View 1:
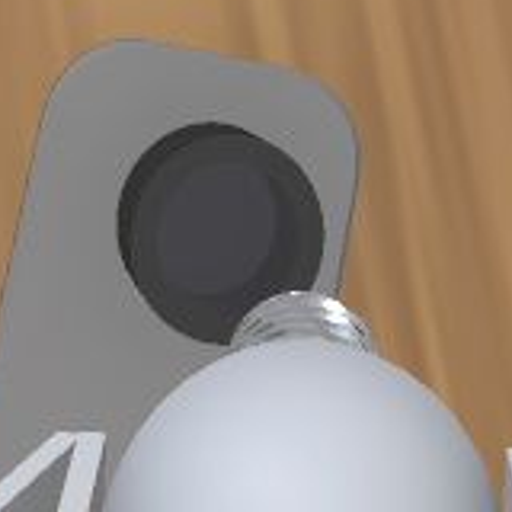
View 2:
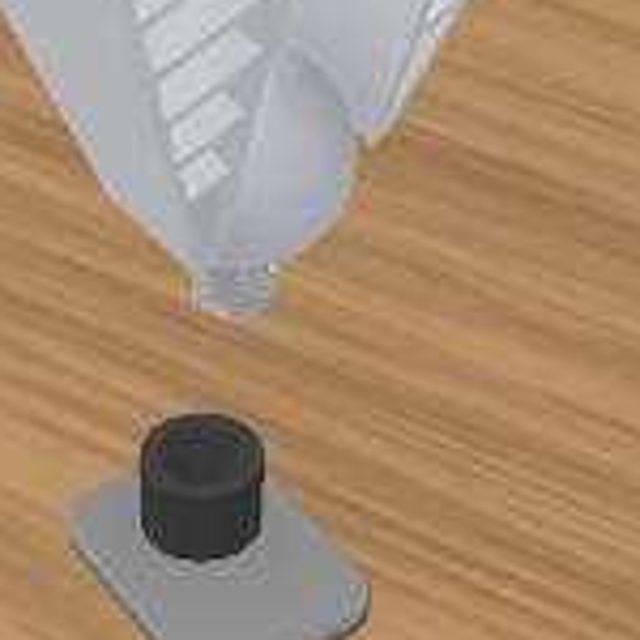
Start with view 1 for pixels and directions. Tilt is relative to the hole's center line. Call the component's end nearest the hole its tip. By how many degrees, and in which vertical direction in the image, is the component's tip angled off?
15° up

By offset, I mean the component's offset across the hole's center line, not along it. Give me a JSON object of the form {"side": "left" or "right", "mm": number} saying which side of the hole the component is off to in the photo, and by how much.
{"side": "right", "mm": 0.8}

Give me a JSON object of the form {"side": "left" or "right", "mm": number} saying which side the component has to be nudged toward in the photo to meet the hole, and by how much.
{"side": "left", "mm": 0.8}

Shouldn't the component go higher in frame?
Yes

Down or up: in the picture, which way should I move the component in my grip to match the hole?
up

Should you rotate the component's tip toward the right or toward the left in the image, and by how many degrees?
Toward the left, 10°

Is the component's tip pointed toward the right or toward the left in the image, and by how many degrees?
Toward the right, 10°

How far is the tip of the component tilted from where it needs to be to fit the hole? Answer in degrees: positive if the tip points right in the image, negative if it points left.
+10°
